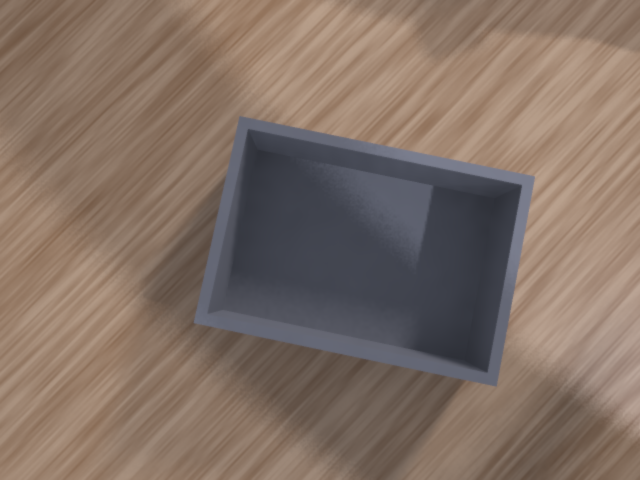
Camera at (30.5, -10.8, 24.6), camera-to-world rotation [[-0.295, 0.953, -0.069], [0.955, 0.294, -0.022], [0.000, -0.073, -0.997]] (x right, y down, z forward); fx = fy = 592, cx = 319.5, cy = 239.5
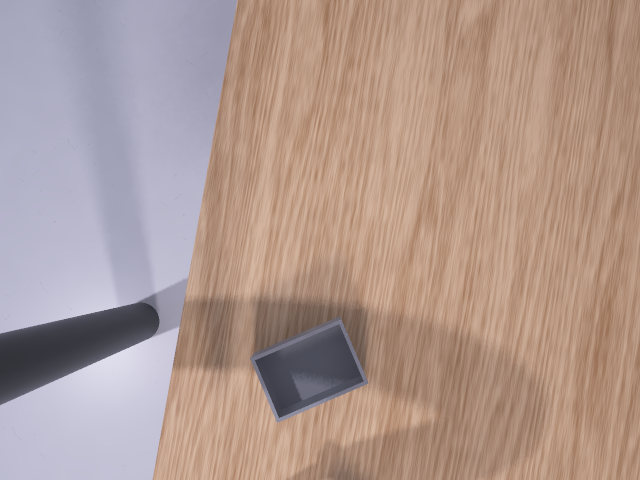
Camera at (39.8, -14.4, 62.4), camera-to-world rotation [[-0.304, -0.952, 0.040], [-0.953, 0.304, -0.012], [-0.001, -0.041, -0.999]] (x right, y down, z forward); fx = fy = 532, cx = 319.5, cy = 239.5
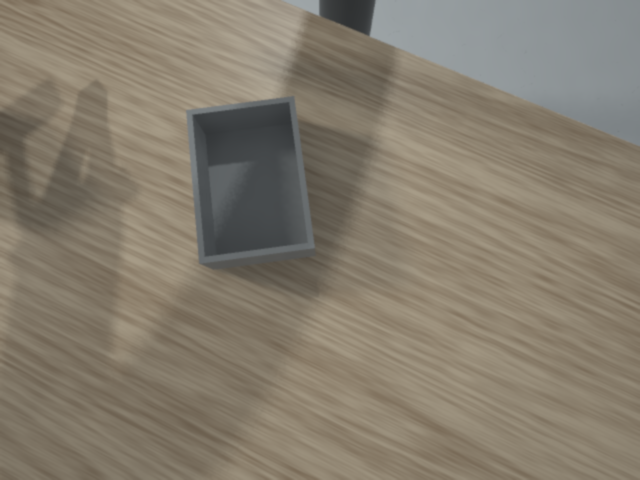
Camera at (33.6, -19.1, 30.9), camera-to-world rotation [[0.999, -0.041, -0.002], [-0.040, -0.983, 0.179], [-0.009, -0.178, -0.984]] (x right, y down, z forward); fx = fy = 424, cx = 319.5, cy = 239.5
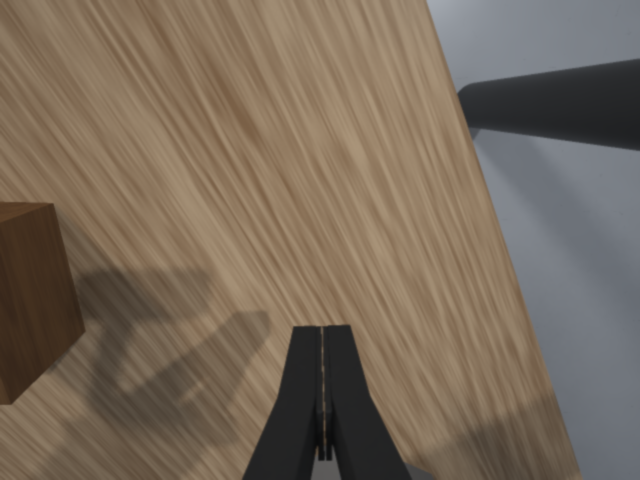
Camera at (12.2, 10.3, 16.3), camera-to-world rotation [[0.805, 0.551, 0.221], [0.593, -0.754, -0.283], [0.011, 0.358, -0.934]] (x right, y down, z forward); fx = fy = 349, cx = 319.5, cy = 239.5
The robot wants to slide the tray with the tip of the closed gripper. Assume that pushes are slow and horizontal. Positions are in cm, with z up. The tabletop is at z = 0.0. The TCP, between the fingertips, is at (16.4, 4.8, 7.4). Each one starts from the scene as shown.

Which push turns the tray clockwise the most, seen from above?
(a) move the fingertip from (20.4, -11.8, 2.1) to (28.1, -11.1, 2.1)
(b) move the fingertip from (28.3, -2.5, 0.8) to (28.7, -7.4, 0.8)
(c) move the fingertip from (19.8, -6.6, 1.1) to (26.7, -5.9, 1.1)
(c)

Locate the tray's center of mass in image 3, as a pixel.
(253, 187)

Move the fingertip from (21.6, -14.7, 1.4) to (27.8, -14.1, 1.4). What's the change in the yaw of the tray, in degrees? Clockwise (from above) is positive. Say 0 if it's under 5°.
-24

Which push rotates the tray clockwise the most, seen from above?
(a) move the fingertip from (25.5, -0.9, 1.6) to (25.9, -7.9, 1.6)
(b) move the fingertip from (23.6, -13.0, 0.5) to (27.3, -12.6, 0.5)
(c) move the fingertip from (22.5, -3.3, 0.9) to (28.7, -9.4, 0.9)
(c)

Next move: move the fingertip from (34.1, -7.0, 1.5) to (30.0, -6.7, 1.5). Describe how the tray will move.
It slides, and turns counterclockwise by about 25° (seen from above).
